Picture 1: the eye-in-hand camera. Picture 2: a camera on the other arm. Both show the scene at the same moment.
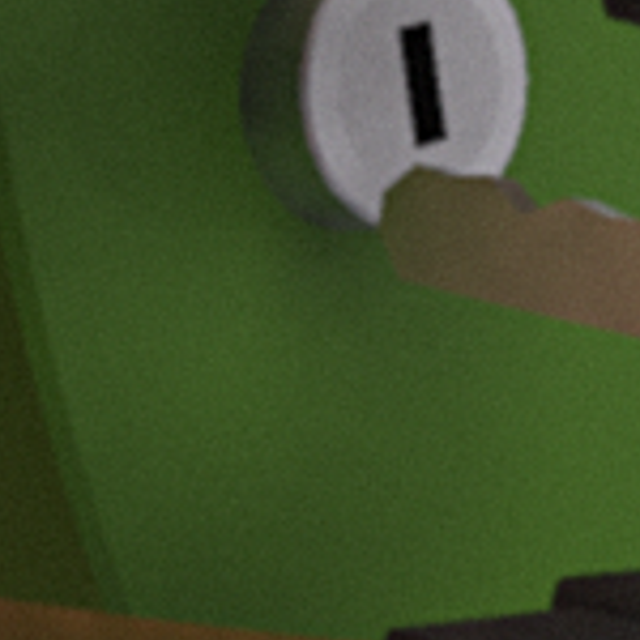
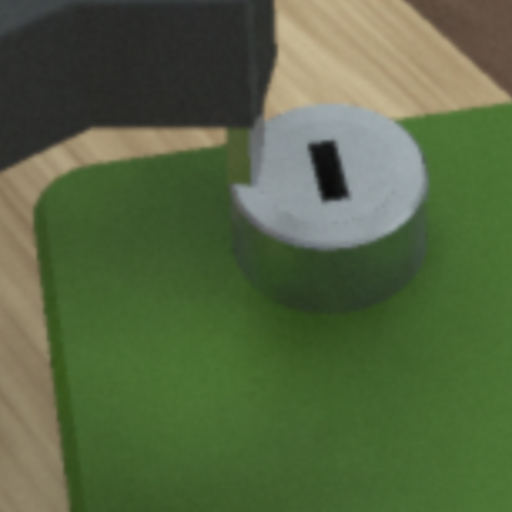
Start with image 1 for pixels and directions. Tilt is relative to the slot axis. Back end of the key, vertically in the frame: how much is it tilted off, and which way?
5°, down

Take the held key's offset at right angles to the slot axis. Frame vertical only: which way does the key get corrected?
Toward the top

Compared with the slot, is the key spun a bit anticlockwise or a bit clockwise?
clockwise

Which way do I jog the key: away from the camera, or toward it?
away

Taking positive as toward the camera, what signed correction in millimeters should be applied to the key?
-6.7 mm

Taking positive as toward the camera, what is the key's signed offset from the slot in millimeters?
+6.7 mm
